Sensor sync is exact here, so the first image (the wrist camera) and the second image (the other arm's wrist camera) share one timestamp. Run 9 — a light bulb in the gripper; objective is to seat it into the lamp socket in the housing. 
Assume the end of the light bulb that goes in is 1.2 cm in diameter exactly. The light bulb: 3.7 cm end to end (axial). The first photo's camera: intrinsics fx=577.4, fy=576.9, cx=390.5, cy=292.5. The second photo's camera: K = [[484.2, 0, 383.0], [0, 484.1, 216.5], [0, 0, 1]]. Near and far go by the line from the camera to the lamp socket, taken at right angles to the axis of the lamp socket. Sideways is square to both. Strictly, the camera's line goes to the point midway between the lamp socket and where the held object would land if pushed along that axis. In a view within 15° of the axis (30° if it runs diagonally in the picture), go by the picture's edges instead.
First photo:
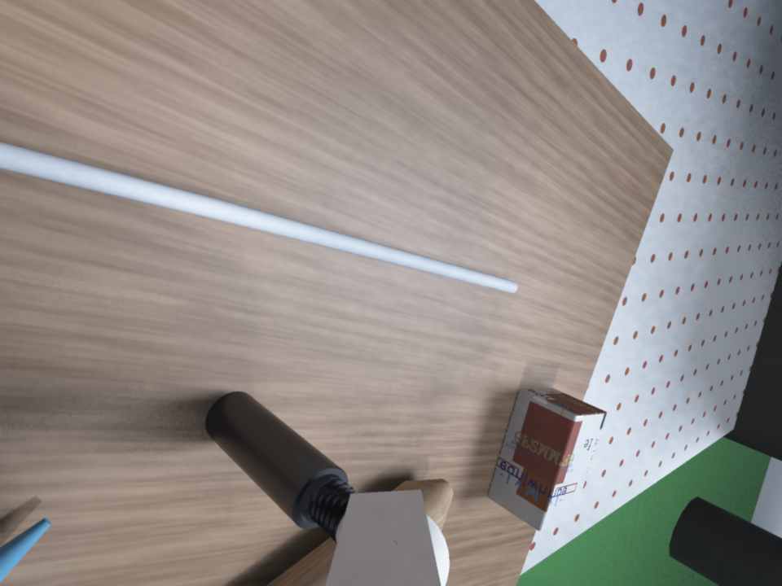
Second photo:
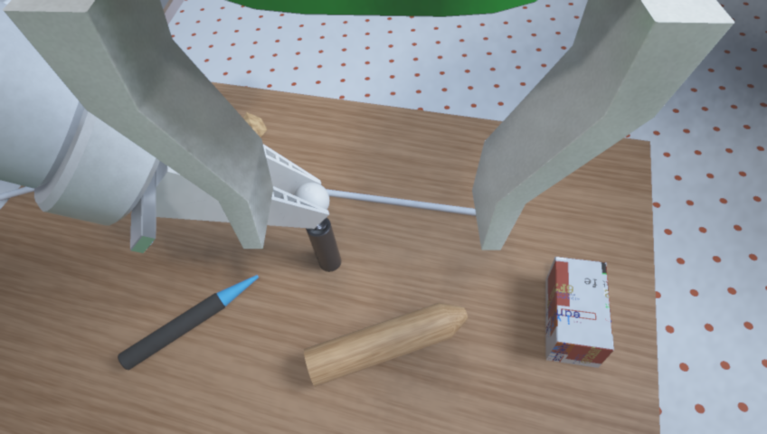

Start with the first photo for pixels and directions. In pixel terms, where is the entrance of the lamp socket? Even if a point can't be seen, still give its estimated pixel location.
x=322, y=498

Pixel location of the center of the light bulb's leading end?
x=326, y=498

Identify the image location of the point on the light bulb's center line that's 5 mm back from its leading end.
x=338, y=509

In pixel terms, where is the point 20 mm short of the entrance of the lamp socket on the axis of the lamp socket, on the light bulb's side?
x=373, y=544

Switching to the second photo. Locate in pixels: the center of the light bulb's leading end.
x=318, y=223

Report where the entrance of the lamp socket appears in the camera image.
x=318, y=225

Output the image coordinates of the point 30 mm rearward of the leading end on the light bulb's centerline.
x=309, y=196

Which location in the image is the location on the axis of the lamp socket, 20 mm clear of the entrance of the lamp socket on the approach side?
x=312, y=207

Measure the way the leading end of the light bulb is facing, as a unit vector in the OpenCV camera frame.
[0.06, 0.57, 0.82]

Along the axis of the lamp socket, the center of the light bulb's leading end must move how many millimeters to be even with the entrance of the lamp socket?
1.3 mm

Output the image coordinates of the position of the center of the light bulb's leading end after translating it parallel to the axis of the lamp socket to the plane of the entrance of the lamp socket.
x=318, y=224

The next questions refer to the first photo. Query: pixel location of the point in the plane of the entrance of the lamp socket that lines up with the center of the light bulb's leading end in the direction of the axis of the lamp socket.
x=323, y=495

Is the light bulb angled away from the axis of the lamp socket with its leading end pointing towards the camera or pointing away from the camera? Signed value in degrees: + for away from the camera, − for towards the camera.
-1

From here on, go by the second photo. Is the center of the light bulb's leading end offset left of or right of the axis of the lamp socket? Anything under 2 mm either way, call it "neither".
neither

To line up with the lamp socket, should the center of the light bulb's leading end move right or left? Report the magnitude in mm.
left, 0.6 mm
